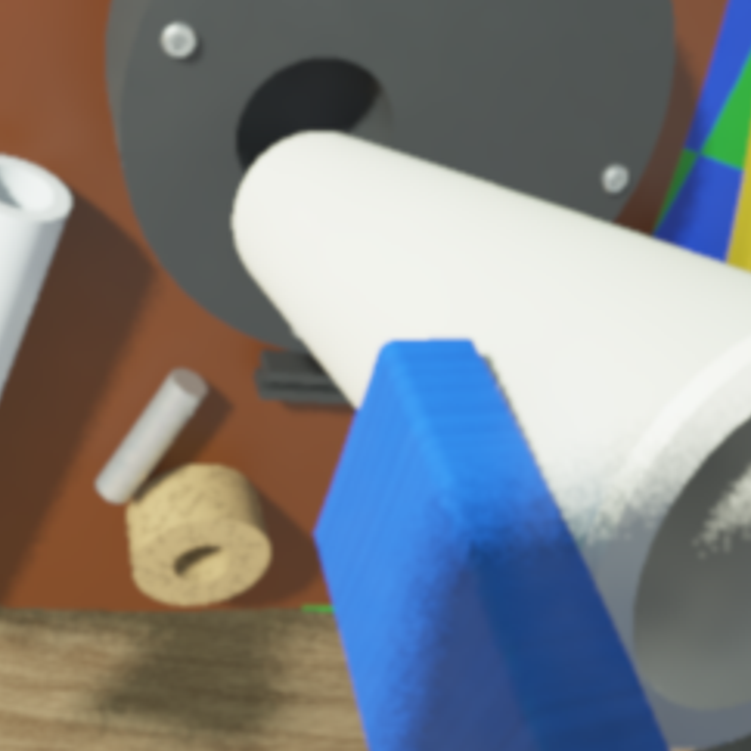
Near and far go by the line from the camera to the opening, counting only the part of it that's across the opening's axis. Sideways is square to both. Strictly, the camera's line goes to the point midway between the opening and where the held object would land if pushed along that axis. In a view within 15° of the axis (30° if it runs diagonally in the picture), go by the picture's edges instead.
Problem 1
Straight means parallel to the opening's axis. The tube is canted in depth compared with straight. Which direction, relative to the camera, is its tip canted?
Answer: Away from the camera

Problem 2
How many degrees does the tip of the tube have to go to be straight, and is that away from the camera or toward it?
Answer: 21°, toward the camera

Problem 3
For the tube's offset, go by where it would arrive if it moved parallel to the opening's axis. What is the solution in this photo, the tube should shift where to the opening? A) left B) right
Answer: B
